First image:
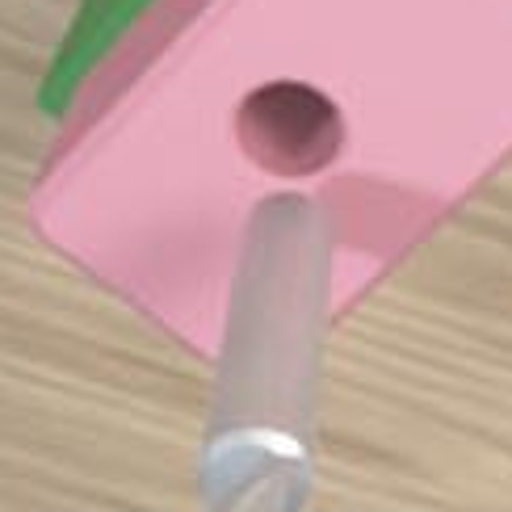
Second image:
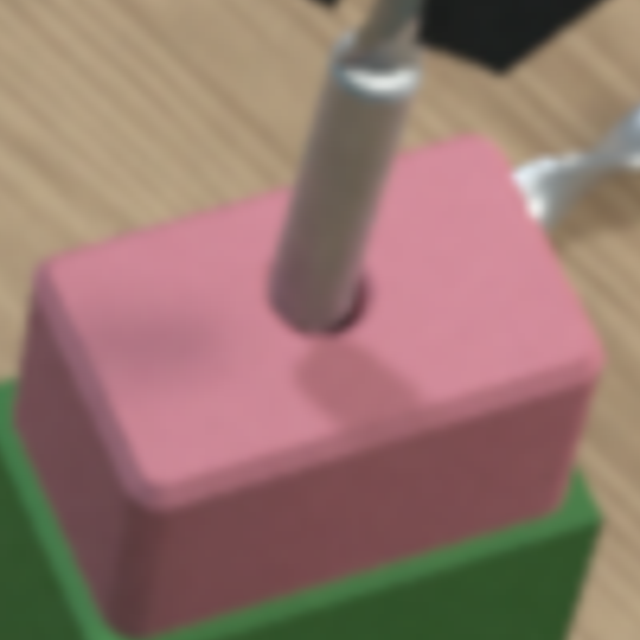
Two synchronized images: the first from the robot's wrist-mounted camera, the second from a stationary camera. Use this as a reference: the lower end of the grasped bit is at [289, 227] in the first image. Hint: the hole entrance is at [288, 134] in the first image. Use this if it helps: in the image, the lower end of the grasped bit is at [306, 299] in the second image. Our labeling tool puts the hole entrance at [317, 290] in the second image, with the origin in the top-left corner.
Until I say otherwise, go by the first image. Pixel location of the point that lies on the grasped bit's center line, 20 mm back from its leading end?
[271, 362]

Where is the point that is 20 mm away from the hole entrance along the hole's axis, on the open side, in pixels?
[259, 261]

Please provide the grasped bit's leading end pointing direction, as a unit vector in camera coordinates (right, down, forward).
[-0.04, -0.49, 0.87]

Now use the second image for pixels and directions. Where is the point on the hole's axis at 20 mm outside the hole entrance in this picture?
[346, 157]

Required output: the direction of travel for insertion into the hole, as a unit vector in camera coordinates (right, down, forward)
[-0.06, 0.50, 0.86]

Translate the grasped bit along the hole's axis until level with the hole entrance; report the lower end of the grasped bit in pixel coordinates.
[298, 337]

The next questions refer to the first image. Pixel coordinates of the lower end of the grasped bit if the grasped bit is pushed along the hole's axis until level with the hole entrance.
[297, 191]

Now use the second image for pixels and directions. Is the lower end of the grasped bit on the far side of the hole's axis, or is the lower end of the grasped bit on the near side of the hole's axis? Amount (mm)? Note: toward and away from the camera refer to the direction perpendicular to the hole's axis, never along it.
5.1 mm to the near side

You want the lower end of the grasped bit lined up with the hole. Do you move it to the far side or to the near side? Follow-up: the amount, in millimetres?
5.1 mm to the far side

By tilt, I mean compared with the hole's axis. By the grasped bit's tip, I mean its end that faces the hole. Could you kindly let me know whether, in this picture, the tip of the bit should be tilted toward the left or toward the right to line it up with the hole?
The tip should be tilted toward the right.

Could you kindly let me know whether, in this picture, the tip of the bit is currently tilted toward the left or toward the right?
The tip is tilted toward the left.

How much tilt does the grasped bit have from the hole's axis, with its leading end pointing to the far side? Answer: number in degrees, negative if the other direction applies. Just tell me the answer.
-0.9

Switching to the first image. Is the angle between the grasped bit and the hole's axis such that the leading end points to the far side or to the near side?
far side

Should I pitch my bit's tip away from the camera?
No.
